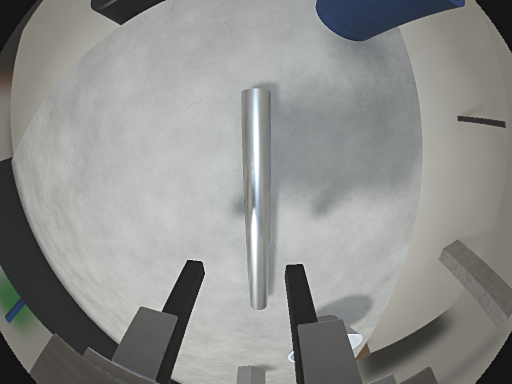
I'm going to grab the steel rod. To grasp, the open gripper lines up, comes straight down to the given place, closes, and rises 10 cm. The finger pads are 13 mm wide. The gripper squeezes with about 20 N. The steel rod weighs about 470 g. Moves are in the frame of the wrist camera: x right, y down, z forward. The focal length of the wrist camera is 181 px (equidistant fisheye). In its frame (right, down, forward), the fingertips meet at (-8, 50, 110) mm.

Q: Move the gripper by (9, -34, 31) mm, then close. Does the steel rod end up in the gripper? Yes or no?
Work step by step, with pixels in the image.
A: Open fingertips: (224, 212) and (291, 213)
Their height above the table: 6 mm
Way in: clear.
The fingers overlap it by 13 mm from their tips.
Width at the pads: 19 mm
Once gripped, the pads press on it head-on.
Weight: about 470 g
Center of mass: (257, 227), 11 mm horizontally from the middle of where it's gripped
The pads can hold that.
Answer: Yes
